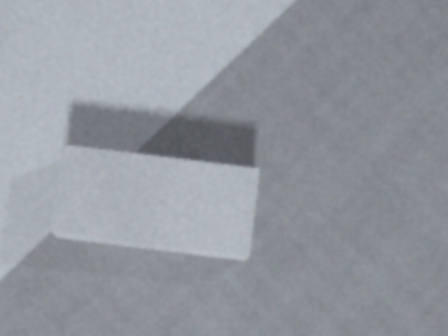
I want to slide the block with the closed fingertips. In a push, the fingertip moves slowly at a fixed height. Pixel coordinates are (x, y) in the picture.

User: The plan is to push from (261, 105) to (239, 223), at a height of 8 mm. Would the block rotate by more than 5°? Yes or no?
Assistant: Yes

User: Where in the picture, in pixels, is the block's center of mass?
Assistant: (155, 204)

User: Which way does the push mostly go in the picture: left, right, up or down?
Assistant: down
